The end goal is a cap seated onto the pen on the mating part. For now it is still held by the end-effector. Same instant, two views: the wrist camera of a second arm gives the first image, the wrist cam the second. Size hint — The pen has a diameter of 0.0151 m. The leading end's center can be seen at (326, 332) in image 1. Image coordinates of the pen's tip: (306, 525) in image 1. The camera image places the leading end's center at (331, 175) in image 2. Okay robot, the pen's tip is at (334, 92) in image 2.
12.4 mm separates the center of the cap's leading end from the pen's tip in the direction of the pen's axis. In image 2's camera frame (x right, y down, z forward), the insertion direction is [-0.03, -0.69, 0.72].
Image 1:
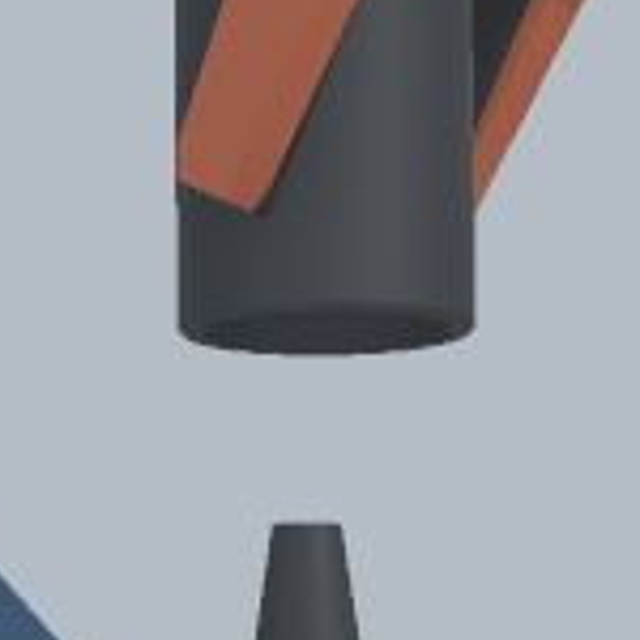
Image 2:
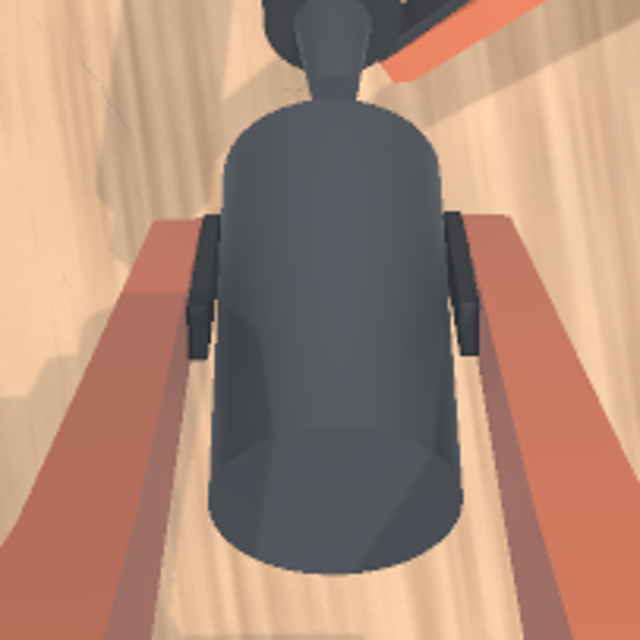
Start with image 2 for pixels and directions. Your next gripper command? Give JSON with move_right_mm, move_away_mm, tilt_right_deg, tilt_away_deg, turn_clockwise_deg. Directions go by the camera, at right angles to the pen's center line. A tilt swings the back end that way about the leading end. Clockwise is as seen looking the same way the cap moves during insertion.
{"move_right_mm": 0.3, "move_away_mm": 1.4, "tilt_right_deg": 0, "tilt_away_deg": 0, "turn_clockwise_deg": 0}
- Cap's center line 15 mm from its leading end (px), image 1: (323, 101)
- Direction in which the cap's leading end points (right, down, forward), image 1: [0.01, 1.00, -0.04]
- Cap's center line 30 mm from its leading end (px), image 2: (335, 452)
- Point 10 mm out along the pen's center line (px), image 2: (335, 167)
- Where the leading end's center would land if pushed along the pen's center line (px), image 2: (330, 82)
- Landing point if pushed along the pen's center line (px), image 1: (327, 524)
